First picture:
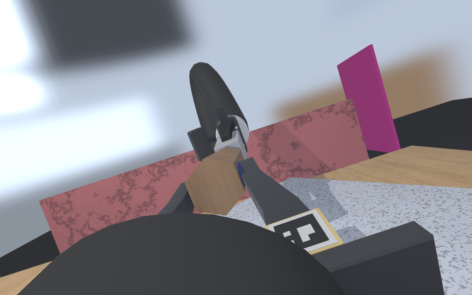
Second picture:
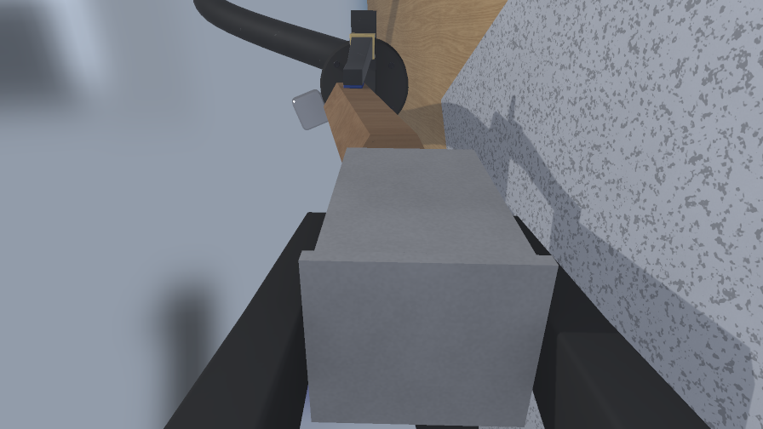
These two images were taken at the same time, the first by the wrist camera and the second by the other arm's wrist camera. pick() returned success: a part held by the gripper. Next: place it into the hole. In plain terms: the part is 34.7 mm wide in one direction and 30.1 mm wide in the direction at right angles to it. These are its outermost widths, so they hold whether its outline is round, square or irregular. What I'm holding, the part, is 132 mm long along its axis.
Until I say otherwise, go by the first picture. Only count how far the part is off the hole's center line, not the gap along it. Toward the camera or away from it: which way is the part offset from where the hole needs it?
Toward
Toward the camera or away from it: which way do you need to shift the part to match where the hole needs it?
Away
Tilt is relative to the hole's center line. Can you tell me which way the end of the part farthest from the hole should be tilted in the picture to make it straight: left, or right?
Right
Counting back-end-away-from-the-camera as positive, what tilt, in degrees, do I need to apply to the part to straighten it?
11 degrees
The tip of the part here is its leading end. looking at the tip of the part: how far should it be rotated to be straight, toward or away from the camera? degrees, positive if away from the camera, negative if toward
-11°
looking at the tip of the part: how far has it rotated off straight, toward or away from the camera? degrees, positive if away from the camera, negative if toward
+11°
